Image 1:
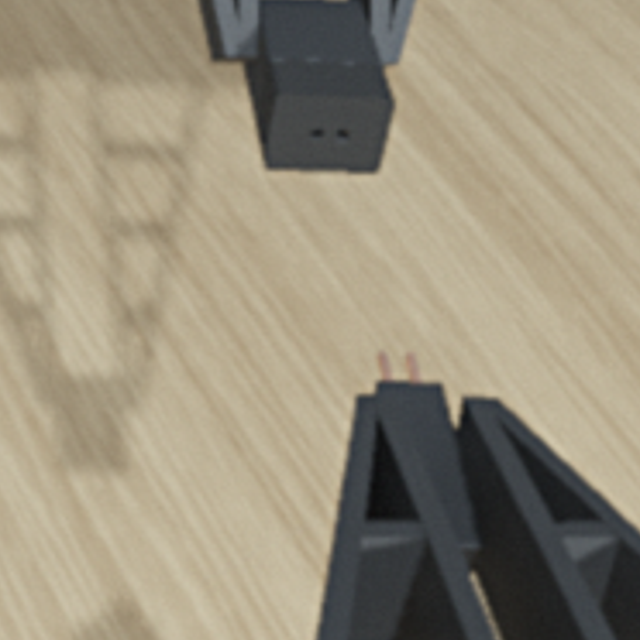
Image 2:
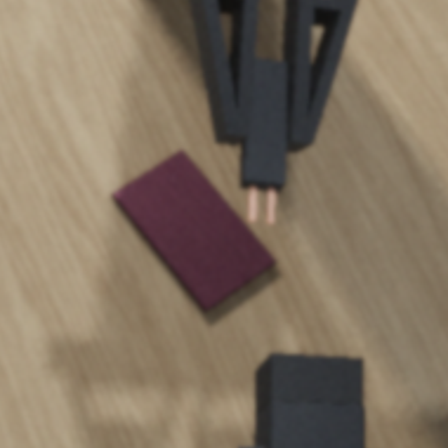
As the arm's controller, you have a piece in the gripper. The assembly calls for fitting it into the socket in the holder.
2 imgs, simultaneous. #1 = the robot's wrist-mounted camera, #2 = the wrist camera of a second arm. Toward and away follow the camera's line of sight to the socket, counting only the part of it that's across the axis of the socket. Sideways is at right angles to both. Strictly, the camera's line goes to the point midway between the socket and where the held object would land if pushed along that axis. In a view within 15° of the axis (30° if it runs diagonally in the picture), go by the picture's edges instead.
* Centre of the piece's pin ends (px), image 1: [396, 355]
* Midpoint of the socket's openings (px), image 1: [329, 135]
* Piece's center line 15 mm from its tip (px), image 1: [417, 442]
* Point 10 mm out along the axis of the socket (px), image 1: [342, 184]
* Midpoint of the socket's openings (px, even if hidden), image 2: [308, 365]
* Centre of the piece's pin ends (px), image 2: [261, 222]
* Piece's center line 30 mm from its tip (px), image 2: [264, 75]
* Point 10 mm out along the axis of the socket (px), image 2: [307, 307]
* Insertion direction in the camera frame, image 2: [-0.08, 0.94, -0.34]
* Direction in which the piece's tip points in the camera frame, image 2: [-0.11, 0.96, -0.26]
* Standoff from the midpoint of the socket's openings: 29 mm
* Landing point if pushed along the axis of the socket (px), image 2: [262, 378]
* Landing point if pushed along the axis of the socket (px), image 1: [355, 197]

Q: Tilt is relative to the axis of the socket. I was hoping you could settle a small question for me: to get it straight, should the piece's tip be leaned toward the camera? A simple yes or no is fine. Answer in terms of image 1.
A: Yes

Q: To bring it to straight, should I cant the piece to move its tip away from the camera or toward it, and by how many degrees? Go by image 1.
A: Tip toward the camera, 5.2°

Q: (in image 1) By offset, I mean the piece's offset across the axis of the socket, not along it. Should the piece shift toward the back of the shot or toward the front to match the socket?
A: Toward the front

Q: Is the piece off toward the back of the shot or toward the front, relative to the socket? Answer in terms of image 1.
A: Toward the back

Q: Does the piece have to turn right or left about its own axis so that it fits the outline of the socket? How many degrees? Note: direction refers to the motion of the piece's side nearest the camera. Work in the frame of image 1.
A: Unclear from this view: probably between 11.0° left and 19.0° right. I'd look again from closer, or from another side.

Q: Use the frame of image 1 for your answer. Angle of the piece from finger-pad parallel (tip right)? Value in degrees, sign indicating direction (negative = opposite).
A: 0.0

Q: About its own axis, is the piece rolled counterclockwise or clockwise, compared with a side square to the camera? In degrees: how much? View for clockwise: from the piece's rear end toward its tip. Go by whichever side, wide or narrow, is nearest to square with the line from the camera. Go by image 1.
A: Unclear from this view: probably between 35.0° clockwise and 5.0° clockwise. A closer look or another angle would help.

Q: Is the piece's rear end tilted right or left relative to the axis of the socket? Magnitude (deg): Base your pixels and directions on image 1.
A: 0.0°

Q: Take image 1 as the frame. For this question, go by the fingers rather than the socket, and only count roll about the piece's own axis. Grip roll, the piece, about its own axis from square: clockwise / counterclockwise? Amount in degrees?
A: Hard to tell from this view: probably between 23.0° clockwise and 7.0° counterclockwise. A closer look or another angle would help.

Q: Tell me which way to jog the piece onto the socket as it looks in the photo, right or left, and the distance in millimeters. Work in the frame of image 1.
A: Left, 1 millimeter

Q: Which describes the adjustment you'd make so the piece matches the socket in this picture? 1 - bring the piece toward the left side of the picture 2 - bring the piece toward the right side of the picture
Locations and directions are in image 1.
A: 1
